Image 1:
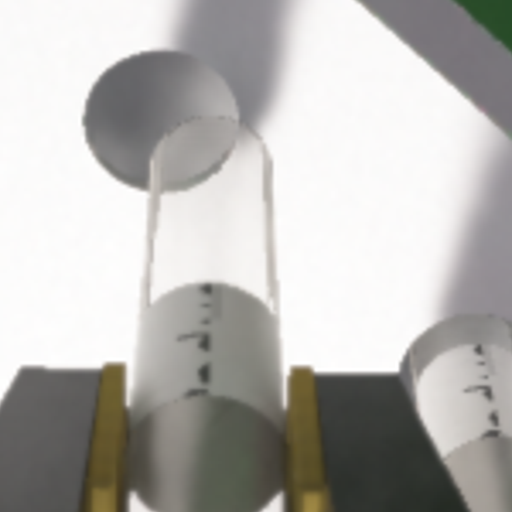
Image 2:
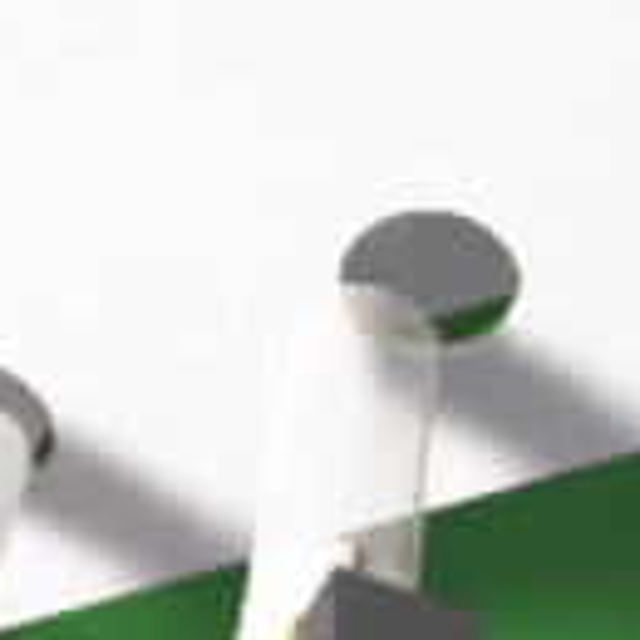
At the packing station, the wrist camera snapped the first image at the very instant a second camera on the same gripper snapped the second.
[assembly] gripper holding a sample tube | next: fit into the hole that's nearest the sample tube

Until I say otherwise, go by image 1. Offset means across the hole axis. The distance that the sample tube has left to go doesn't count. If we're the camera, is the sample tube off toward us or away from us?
away from us

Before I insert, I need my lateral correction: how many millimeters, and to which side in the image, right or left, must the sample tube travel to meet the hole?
4.5 mm, left

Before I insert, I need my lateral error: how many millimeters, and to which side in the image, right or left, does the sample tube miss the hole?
4.5 mm, right
